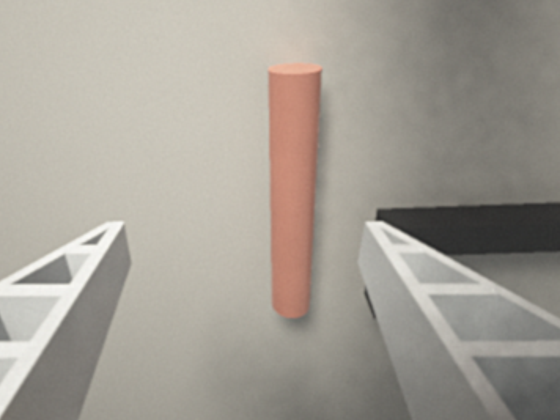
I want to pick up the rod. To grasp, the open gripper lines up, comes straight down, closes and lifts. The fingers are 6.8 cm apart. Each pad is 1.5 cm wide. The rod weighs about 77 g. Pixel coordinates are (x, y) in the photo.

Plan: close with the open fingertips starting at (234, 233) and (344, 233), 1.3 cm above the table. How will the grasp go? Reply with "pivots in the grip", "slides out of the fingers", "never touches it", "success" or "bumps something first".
success
